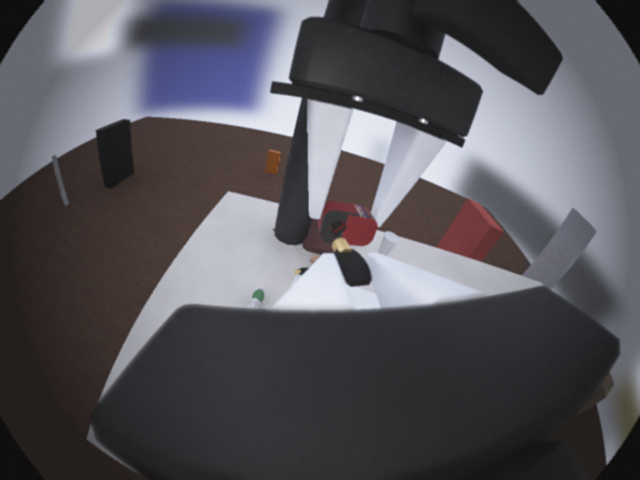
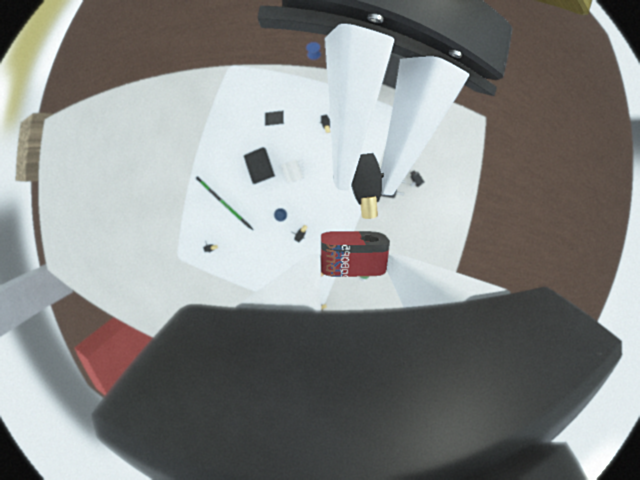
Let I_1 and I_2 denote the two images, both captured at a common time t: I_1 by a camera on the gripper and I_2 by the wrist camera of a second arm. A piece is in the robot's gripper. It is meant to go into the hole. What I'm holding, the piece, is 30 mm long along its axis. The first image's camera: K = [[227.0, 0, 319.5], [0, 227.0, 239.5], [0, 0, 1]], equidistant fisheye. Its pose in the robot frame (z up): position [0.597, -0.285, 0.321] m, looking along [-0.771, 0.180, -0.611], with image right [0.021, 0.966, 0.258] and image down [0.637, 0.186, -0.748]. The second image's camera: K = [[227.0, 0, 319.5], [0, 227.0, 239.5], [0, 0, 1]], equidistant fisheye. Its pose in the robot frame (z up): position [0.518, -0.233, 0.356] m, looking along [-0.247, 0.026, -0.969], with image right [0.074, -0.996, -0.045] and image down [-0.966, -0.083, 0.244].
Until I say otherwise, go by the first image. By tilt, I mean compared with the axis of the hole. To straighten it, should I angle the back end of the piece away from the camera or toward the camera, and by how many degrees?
Toward the camera, 4 degrees

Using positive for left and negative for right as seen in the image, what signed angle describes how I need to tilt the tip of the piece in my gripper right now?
-8°

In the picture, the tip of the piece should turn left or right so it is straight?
right

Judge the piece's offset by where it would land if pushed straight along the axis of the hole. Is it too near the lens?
No

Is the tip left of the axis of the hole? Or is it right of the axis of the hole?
Left

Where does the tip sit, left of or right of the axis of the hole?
Left
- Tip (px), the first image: (339, 243)
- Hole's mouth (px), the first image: (338, 227)
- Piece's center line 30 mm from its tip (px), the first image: (361, 282)
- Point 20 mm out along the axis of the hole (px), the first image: (345, 248)
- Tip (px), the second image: (369, 216)
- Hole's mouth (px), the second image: (369, 238)
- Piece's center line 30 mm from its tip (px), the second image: (362, 154)
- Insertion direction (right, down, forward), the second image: [0.00, 0.94, 0.35]
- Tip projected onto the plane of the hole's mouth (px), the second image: (368, 235)
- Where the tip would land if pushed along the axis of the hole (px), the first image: (336, 234)

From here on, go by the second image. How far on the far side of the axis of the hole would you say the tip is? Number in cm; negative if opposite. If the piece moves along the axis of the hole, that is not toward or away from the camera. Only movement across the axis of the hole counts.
0.43

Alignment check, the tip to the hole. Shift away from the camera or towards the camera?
Towards
